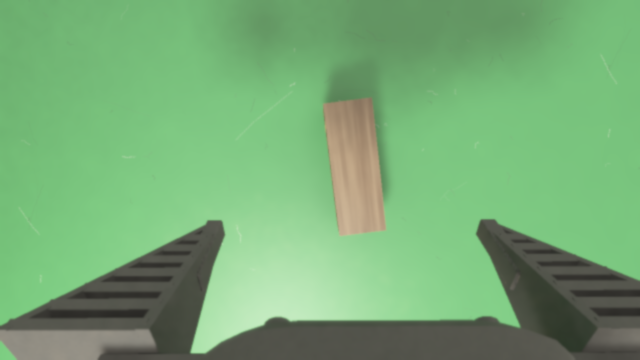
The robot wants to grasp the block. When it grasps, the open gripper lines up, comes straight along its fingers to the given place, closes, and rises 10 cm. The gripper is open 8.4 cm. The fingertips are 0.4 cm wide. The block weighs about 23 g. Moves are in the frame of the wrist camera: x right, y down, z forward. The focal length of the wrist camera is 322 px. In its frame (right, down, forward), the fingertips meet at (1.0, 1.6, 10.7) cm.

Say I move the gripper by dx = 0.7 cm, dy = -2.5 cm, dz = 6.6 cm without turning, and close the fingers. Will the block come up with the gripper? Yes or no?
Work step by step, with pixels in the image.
Open fingertips: (273, 163) and (430, 162)
Their height above the table: 1.3 cm
Way in: clear.
The fingers overlap it by 1.3 cm from their tips.
Width at the pads: 2.4 cm
Once gripped, the pads press on it about 5° from head-on.
Weight: about 23 g
Center of mass: (353, 166)
The pads can hold that.
Answer: Yes

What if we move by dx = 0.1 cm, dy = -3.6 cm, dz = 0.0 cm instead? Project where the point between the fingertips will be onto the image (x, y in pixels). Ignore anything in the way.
(352, 119)

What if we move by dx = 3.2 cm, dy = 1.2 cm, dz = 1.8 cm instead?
(428, 250)

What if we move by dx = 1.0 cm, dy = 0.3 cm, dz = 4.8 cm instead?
(362, 218)

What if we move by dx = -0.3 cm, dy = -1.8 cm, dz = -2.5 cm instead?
(348, 171)
